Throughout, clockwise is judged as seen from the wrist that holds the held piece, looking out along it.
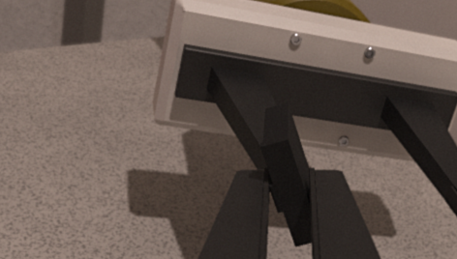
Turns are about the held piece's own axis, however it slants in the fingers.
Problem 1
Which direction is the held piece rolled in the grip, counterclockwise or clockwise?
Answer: Counterclockwise
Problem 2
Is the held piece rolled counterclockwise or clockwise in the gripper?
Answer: Counterclockwise
